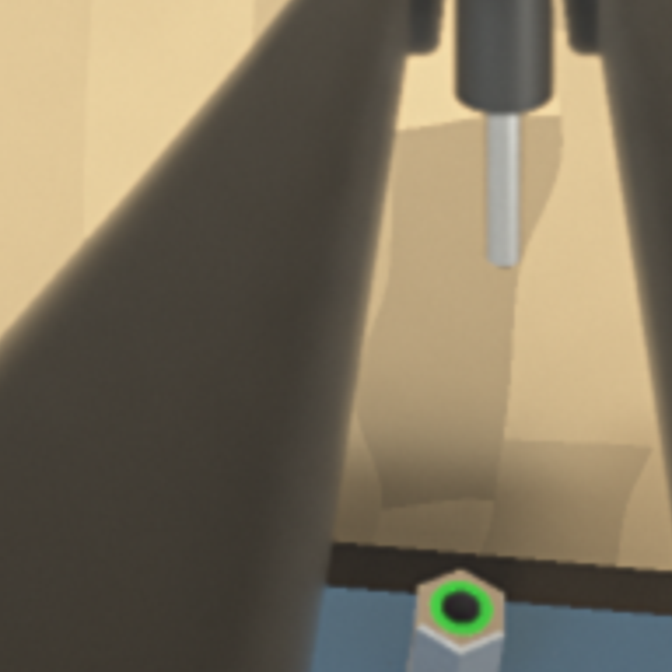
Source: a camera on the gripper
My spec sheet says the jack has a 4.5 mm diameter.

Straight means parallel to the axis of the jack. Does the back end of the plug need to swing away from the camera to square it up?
No
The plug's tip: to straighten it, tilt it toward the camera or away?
Away, by 2°.
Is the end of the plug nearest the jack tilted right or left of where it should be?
right
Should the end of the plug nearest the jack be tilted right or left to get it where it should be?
left
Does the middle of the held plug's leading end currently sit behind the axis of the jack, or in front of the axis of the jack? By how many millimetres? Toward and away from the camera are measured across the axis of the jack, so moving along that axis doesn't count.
0 mm
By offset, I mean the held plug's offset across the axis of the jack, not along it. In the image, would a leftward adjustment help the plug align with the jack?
No
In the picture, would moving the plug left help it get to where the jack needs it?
No
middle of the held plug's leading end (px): (503, 260)
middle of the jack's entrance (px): (461, 607)
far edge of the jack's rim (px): (463, 590)
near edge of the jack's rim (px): (458, 625)
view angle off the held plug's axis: 58°
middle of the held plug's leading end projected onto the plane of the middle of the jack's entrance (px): (452, 604)
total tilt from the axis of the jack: 8°
